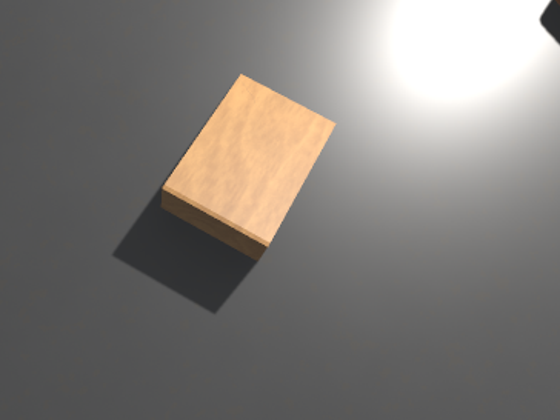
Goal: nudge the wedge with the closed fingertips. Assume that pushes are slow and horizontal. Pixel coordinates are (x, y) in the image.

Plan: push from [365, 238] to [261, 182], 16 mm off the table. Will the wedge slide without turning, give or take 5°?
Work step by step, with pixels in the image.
In the image, it goes mostly left.
The center of mass is at [240, 177]. Projected to the push's height, it's at [242, 172].
The push's line passes through the center of mass.
Pushing left, through the center of mass, slides it with almost no turn.
Answer: Yes.
